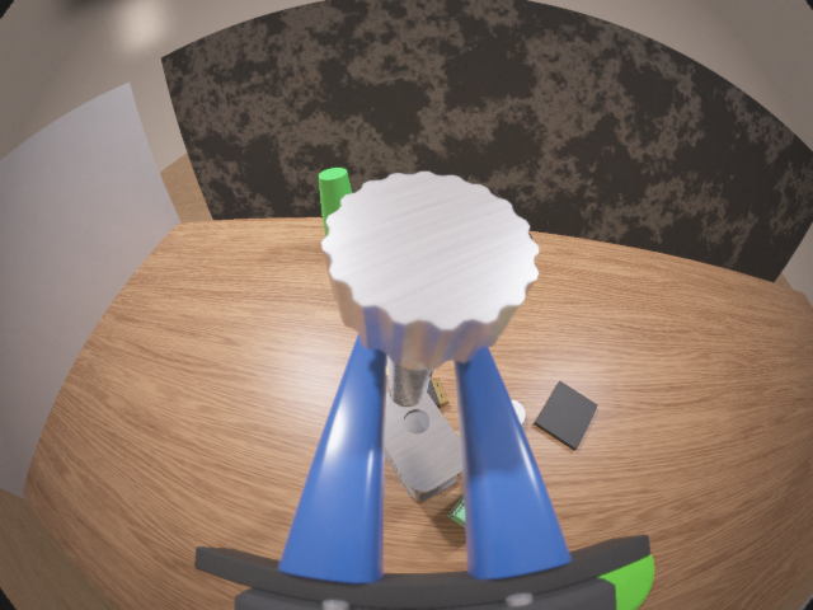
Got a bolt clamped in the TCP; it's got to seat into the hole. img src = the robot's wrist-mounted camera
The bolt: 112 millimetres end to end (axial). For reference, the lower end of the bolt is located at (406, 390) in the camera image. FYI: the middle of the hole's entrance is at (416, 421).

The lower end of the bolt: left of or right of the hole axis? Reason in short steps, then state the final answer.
Tip at (406, 390), hole at (416, 421)
Gap along the axis ≈ 76.2 mm
Pushed straight in, it lands at (409, 434)
Its miss has a component of 7.7 px left
Scale that way ≈ 1.34 px/mm
Offset = 7.7 / 1.34 = 5.7 mm
Final answer: left

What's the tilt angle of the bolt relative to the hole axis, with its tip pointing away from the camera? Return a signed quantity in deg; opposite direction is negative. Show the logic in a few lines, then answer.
Tip at (406, 390)
50 mm back along its center line: (413, 351)
If it were straight, that would be at (403, 335)
The difference has a component of 15.6 px toward the camera
At about 2.12 px/mm, that's 15.6 / 2.12 = 7.4 mm
Its top leans asin(7.4 / 50) = 9° that way, so its tip points away from the camera
Final answer: 9

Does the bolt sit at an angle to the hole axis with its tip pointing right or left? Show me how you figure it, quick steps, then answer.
Tip at (406, 390)
50 mm back along its center line: (413, 351)
If it were straight, that would be at (403, 335)
The difference has a component of 9.6 px right
At about 2.58 px/mm, that's 9.6 / 2.58 = 3.7 mm
Its top leans asin(3.7 / 50) = 4° that way, so its tip points left
Final answer: left

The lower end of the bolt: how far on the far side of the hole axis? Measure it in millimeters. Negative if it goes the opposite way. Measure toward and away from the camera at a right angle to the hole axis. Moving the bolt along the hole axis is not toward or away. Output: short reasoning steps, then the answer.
Tip at (406, 390), hole at (416, 421)
Gap along the axis ≈ 76.2 mm
Pushed straight in, it lands at (409, 434)
Its miss has a component of 12.6 px toward the camera
Scale that way ≈ 1.23 px/mm
Offset = 12.6 / 1.23 = 10.2 mm
Final answer: -10.2
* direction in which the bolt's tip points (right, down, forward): [-0.06, 0.55, 0.83]
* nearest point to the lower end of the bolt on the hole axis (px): (417, 373)
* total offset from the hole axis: 11.7 mm
